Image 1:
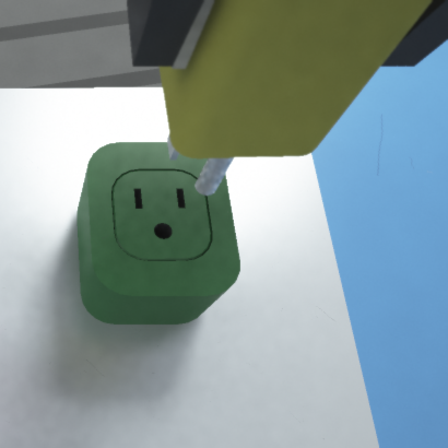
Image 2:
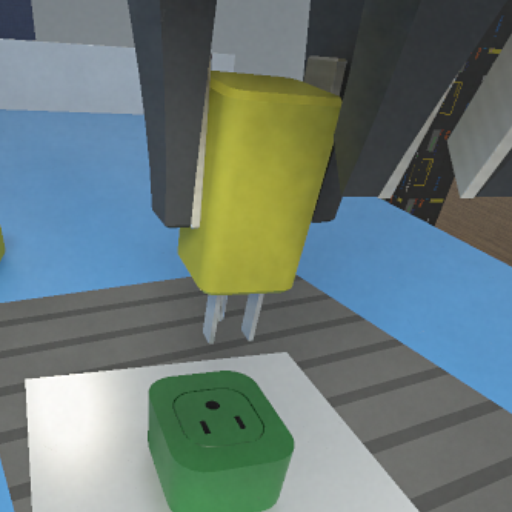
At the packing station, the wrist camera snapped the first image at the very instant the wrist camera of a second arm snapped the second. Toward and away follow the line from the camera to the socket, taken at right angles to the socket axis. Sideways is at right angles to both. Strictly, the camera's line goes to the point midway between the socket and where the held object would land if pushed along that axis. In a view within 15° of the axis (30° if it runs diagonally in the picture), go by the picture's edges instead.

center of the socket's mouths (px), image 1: (161, 213)
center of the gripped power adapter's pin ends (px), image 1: (201, 167)
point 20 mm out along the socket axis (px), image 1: (183, 171)
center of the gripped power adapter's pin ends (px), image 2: (222, 328)
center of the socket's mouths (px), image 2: (217, 415)
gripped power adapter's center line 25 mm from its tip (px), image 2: (236, 248)
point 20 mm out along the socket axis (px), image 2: (224, 366)
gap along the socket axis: 30 mm
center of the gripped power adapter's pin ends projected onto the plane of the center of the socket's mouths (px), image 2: (212, 404)
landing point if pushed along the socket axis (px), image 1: (163, 232)

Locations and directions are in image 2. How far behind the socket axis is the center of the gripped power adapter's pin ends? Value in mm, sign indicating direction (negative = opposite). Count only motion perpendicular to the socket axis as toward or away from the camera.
6

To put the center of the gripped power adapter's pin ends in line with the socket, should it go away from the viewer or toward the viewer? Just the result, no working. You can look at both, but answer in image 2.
toward

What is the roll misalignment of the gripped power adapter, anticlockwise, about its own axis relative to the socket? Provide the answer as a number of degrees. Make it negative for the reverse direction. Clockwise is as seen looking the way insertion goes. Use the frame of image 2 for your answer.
0

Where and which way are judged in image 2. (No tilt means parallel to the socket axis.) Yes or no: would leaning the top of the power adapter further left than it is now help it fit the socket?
yes

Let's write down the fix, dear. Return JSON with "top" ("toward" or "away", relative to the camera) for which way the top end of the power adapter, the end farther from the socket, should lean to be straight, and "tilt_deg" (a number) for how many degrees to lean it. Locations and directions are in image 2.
{"top": "away", "tilt_deg": 2}

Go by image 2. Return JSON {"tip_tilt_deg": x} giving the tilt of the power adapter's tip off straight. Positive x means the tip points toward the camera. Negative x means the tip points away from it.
{"tip_tilt_deg": -2}

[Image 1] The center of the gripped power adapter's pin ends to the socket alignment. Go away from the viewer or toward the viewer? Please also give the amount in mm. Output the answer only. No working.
5 mm away

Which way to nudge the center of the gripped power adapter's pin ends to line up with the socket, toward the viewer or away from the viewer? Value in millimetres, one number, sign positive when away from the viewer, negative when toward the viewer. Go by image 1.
5
